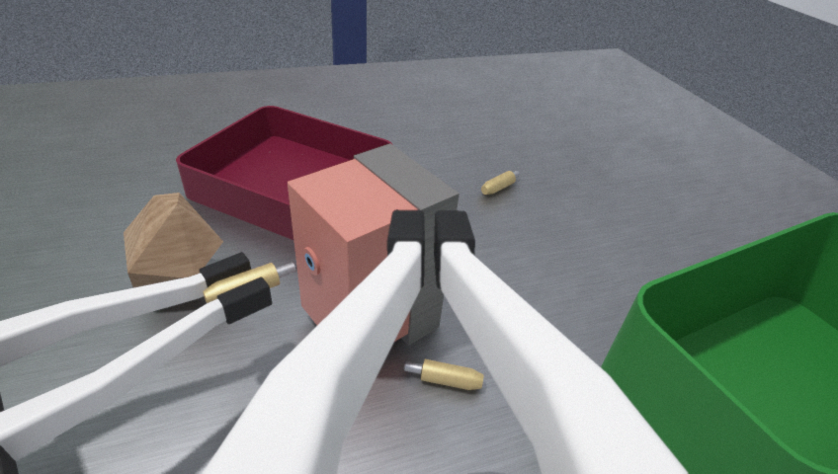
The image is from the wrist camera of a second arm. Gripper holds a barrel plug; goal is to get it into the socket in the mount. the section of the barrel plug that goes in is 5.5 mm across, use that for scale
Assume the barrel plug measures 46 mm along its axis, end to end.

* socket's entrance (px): (309, 261)
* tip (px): (295, 266)

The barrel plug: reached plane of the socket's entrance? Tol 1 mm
no
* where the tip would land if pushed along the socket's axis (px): (309, 260)
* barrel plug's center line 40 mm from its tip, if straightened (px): (220, 299)

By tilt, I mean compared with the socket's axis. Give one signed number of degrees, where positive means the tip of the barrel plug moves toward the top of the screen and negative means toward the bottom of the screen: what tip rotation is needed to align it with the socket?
3.6

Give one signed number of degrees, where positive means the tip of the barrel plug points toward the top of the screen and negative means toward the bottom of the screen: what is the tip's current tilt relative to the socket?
-3.6

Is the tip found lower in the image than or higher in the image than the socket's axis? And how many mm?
higher, 0.8 mm

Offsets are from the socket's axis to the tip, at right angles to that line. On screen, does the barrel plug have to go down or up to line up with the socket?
Down

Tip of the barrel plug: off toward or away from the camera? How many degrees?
Toward, 3.2°
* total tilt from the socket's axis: 4.8 deg
